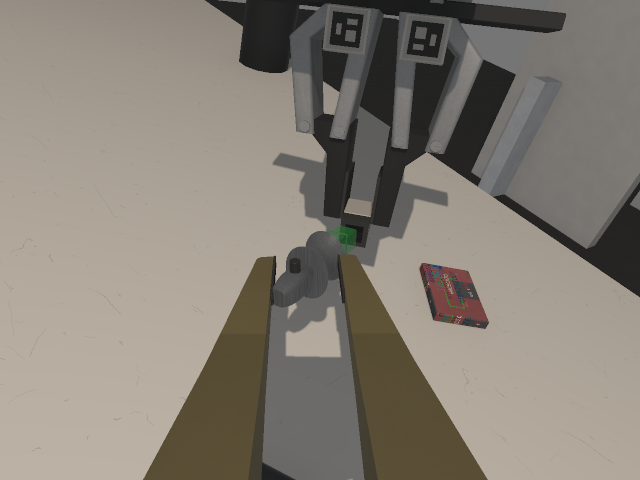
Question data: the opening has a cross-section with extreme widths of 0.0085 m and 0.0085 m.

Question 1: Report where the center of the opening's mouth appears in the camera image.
(353, 233)
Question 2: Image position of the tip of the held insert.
(347, 235)
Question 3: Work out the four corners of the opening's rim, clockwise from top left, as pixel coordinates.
(345, 223), (363, 227), (361, 243), (343, 239)
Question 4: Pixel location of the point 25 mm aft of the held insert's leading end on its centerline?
(319, 261)
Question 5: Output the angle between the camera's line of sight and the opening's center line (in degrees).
29
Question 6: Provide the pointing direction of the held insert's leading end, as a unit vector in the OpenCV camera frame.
[0.50, -0.41, 0.76]
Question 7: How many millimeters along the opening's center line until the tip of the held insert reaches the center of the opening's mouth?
13 mm
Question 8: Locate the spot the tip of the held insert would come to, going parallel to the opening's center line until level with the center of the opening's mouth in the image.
(352, 222)
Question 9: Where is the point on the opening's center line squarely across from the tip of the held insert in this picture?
(349, 247)
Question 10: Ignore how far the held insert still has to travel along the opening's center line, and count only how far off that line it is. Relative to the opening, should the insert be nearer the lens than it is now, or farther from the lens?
Farther
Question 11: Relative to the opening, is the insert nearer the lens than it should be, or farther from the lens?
Nearer
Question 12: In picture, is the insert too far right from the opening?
No
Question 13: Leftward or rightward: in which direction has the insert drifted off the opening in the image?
Leftward
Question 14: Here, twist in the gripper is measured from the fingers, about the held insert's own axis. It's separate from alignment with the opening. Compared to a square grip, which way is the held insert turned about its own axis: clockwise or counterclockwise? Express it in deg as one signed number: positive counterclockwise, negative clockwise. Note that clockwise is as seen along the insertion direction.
-1
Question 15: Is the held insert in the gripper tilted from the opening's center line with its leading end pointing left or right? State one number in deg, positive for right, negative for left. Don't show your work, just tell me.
17
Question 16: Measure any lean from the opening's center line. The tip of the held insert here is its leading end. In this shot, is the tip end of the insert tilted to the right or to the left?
It's tilted to the right.
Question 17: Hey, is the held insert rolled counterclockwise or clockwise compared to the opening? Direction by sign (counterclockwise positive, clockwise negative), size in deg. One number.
5
